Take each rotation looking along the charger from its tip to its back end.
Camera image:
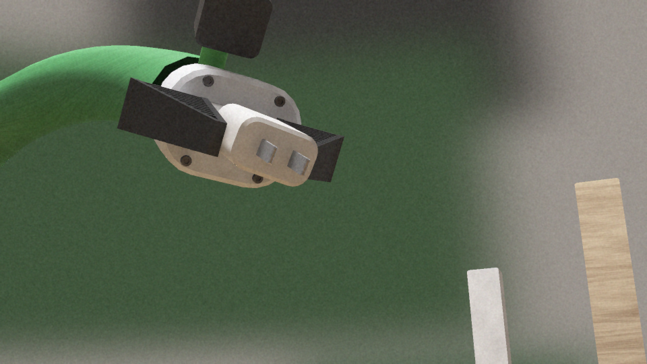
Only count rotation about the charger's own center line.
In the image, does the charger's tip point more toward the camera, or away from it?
toward

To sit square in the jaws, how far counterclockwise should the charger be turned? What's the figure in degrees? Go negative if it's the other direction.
5

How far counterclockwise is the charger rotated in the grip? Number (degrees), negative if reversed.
-5
